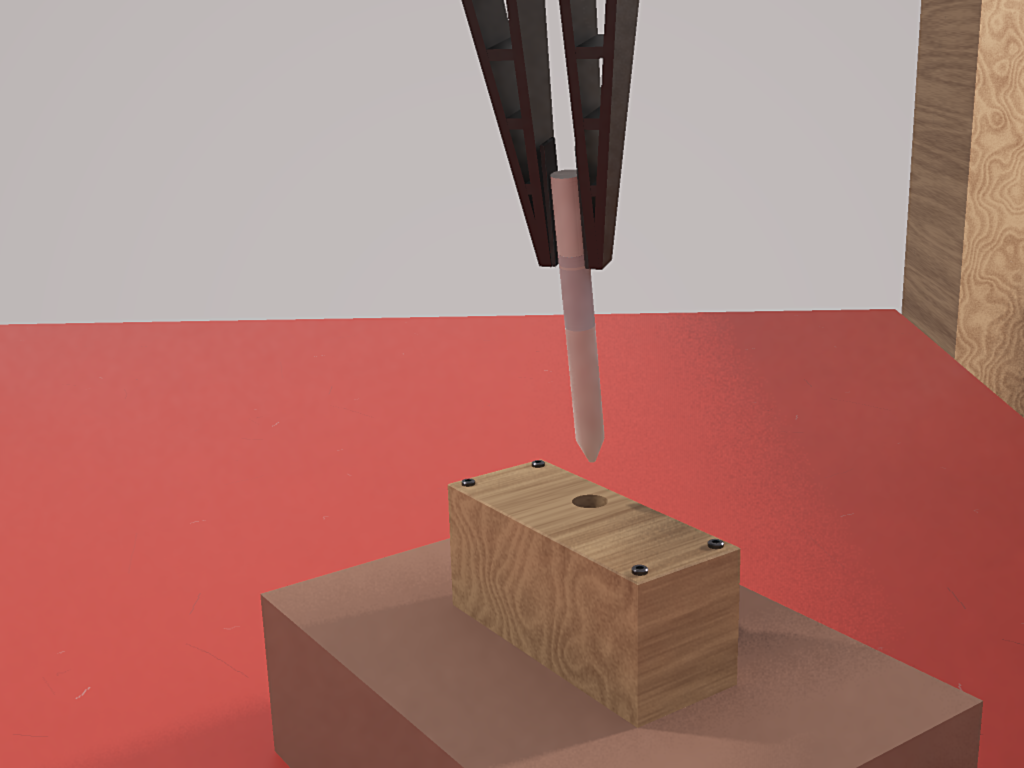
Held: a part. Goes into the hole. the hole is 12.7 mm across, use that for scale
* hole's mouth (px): (590, 501)
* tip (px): (592, 460)
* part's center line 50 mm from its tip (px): (580, 326)
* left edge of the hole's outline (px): (571, 501)
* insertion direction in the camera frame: [0.03, 0.96, 0.28]
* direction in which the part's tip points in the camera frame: [0.11, 0.90, 0.43]
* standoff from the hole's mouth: 16.0 mm
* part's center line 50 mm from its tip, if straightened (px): (591, 318)
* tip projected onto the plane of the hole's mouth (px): (592, 504)

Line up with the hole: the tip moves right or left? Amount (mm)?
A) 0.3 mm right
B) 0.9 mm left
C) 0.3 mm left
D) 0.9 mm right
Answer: B

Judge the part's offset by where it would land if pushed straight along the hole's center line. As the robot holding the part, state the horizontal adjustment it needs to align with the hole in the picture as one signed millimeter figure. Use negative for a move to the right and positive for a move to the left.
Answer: +0.9 mm

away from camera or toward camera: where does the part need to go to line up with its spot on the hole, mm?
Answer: away from camera, 2.9 mm

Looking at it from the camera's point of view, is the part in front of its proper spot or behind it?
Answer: front

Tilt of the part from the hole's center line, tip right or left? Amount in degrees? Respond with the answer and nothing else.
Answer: right, 4°

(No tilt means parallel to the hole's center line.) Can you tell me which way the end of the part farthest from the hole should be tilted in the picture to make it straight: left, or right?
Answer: Right

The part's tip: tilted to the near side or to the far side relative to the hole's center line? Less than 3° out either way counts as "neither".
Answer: far side

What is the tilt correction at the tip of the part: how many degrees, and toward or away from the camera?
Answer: 10° toward the camera
